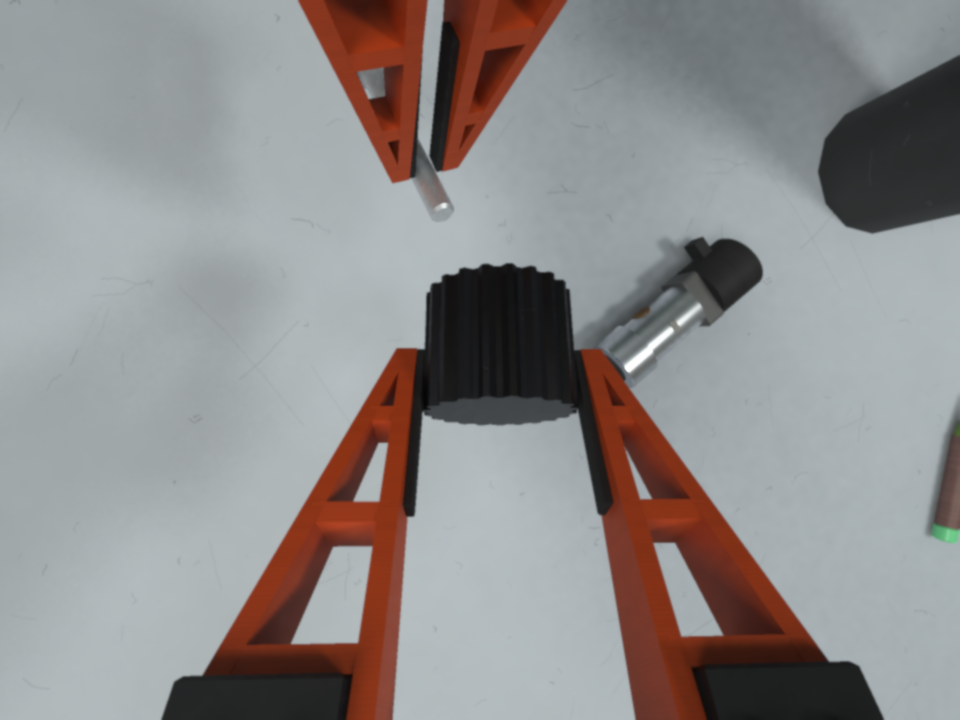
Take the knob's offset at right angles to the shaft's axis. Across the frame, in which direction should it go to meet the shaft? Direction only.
left
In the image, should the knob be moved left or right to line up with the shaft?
Left
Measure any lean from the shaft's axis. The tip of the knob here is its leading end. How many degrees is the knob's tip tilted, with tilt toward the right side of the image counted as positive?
24°
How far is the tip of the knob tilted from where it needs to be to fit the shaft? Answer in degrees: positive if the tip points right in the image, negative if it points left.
+24°
